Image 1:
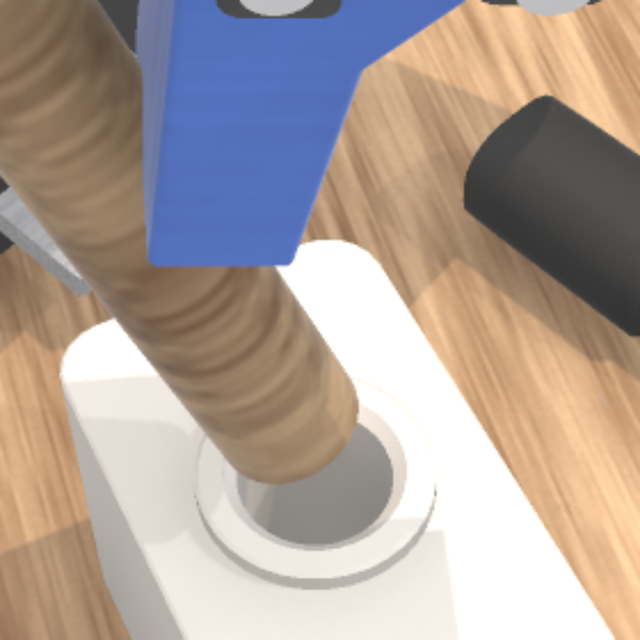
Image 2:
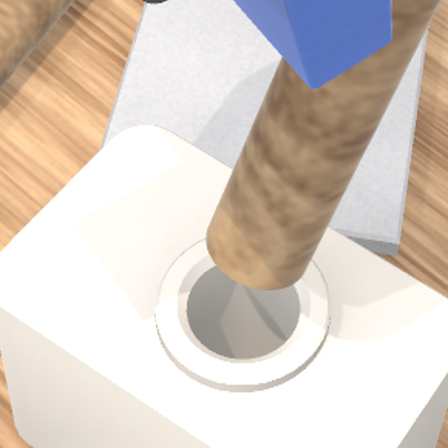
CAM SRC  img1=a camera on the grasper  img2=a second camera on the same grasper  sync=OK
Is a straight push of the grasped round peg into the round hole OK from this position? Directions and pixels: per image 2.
Not yet. Tilt the grasped round peg's tail end 15 degrees left and 11 degrees towards the camera, pivoting on its tip. Move the grasped round peg 1 mm left and 2 mm towards the camera. Then slide it straight in.
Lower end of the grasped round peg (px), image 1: [287, 418]
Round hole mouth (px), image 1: [313, 469]
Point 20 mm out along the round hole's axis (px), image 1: [307, 340]
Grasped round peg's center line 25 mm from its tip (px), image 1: [169, 256]
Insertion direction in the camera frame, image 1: [0.15, 0.59, 0.79]
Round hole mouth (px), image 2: [244, 302]
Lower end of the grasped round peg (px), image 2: [257, 247]
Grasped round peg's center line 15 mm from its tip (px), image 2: [299, 158]
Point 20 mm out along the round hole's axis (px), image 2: [249, 210]
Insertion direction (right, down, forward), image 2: [-0.12, 0.66, 0.75]
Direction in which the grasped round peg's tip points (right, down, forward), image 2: [-0.37, 0.75, 0.56]
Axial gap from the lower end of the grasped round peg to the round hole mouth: 10 mm
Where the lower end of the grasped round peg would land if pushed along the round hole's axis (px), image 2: [254, 290]
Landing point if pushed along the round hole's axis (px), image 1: [291, 478]
